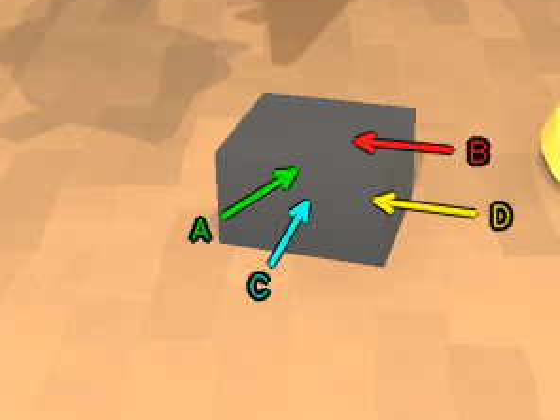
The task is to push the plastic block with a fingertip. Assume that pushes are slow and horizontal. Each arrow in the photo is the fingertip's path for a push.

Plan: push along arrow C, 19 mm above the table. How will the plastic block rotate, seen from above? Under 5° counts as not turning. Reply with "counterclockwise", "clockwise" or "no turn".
no turn
